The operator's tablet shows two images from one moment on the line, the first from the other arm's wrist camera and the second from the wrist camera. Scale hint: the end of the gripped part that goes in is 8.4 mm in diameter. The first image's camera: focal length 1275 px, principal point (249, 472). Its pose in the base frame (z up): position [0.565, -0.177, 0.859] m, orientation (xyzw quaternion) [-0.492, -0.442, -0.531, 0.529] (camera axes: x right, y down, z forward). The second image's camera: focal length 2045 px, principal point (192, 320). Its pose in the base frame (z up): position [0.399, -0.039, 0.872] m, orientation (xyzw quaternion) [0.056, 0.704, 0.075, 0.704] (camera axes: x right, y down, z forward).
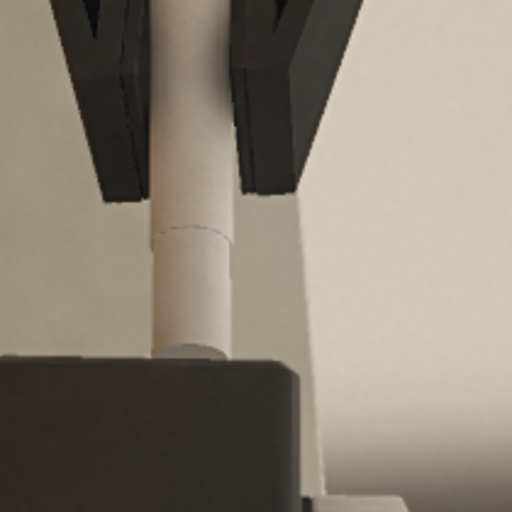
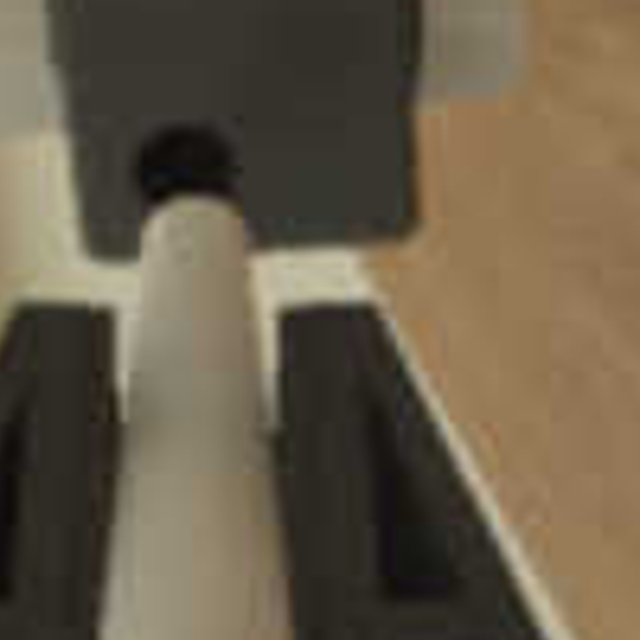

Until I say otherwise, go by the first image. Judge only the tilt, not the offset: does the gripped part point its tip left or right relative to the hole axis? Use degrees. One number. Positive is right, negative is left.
+1
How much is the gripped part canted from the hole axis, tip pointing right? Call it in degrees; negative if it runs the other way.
+1
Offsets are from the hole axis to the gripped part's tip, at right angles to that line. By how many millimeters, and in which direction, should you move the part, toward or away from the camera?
2.2 mm toward the camera
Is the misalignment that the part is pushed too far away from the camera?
Yes
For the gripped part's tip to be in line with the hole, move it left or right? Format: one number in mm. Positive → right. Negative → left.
+0.8
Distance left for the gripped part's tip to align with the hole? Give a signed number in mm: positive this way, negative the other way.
-0.8
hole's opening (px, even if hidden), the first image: (196, 436)
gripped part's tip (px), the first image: (191, 360)
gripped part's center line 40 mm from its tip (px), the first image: (191, 52)
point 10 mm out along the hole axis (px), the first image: (199, 349)
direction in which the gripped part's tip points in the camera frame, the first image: [0.01, 0.94, -0.35]
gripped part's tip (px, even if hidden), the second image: (196, 245)
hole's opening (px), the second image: (185, 174)
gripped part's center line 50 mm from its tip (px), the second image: (196, 589)
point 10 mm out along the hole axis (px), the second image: (182, 222)
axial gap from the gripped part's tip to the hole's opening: 9.7 mm
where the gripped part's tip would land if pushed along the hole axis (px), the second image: (198, 197)
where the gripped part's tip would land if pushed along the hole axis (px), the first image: (188, 444)
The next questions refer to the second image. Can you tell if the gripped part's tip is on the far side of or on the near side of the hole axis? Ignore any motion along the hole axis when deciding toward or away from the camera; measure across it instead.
far side
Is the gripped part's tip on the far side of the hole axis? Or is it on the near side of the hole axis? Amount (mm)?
far side, 2.0 mm
